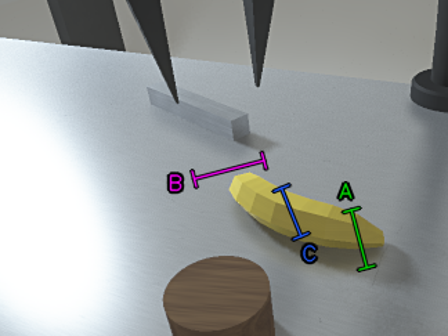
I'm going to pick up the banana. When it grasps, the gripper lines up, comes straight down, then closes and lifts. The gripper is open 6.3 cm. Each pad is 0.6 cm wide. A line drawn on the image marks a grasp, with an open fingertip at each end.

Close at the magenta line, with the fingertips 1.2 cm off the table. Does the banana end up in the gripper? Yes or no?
No
